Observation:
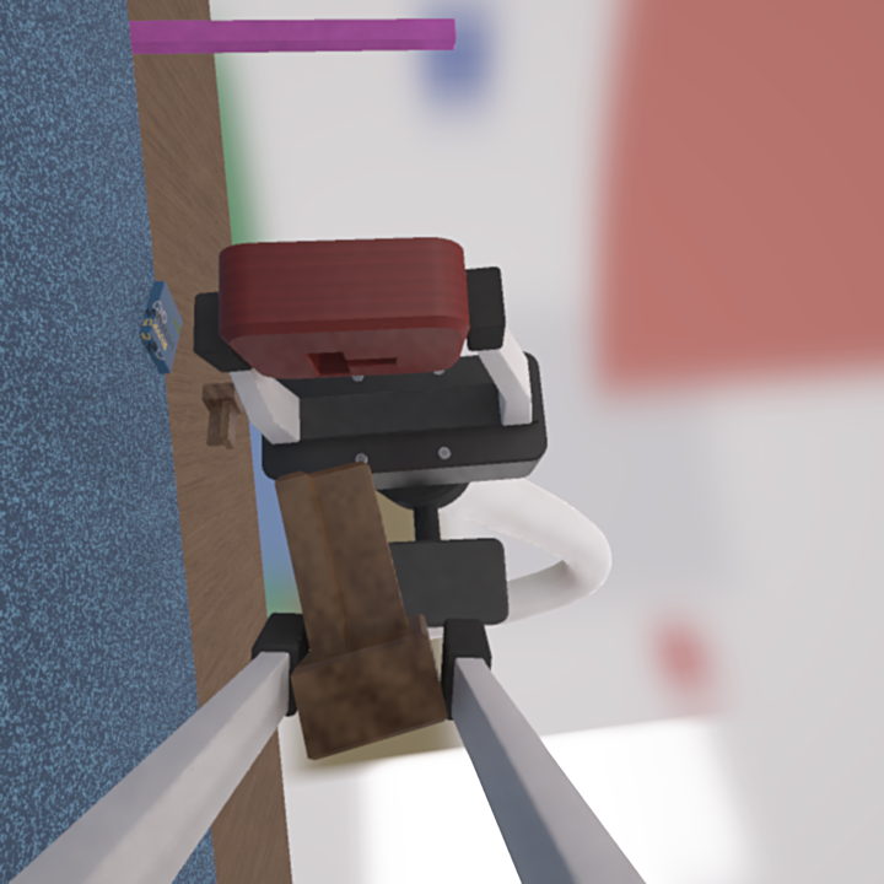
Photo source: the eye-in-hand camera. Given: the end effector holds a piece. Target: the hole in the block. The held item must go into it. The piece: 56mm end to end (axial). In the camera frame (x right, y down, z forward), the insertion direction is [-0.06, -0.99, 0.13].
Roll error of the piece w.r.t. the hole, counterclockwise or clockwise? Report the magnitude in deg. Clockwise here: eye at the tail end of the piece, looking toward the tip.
0°
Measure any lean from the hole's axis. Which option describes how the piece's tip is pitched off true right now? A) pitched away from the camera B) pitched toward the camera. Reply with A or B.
A
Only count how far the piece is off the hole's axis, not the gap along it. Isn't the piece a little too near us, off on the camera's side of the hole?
Yes
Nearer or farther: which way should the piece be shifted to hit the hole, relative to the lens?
Farther
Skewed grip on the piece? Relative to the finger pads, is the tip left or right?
Left
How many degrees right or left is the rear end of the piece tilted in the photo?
11° right.
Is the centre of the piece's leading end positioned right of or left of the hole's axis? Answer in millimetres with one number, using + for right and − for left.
-8.0
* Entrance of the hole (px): (354, 363)
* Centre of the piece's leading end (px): (325, 470)
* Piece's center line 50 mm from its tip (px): (377, 692)
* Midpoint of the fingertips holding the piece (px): (376, 647)
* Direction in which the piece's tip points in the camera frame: [-0.25, -0.96, 0.15]
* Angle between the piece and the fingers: 72°
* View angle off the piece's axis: 82°
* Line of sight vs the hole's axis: 75°
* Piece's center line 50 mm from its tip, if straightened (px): (333, 699)
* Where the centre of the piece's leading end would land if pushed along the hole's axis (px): (321, 354)
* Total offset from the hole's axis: 12.0 mm
